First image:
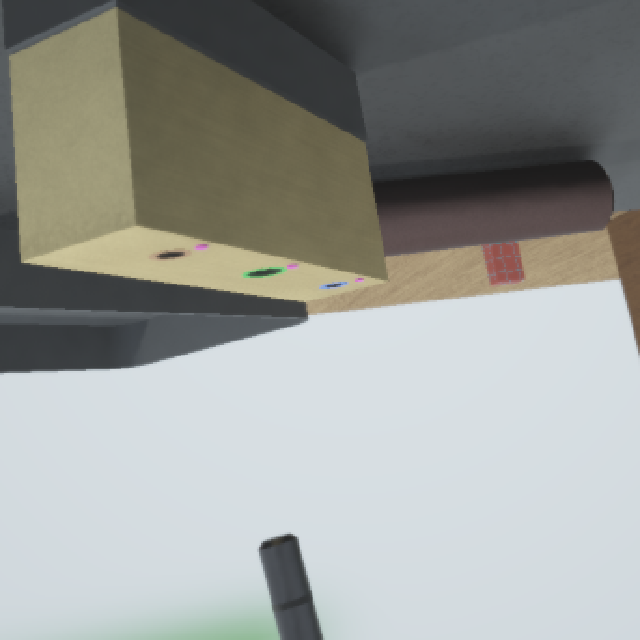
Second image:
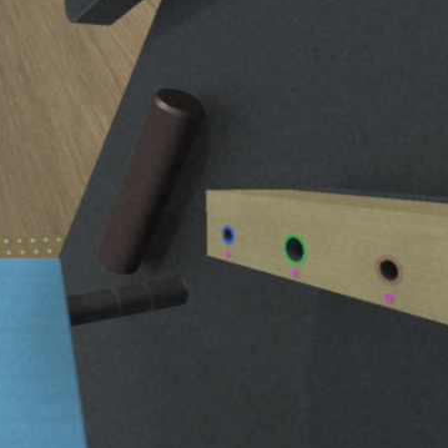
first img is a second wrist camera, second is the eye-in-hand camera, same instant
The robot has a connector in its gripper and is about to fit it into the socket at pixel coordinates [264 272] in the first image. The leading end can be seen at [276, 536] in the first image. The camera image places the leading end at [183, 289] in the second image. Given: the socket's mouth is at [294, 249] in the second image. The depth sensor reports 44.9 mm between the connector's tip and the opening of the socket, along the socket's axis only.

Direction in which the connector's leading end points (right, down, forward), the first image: [-0.28, -0.92, 0.27]
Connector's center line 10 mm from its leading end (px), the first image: [293, 604]
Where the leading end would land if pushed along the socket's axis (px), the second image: [341, 279]
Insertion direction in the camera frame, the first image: [-0.16, -0.95, 0.27]
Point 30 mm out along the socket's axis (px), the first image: [286, 436]
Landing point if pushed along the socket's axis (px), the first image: [241, 257]
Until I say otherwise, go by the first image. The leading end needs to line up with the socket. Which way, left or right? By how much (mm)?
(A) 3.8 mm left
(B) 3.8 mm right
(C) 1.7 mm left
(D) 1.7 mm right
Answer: B
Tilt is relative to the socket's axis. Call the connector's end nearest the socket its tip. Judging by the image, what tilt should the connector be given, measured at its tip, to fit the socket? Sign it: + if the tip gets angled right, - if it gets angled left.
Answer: 7.2°
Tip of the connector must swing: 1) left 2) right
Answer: 2
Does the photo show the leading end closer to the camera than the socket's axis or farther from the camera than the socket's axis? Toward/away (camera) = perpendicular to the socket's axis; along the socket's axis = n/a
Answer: Closer
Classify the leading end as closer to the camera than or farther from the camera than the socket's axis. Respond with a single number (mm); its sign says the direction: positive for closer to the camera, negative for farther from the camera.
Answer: +15.3
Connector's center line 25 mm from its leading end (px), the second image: [79, 308]
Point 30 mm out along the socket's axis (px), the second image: [199, 253]
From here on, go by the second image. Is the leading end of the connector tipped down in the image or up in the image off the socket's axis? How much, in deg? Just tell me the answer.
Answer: Up, 5.9°
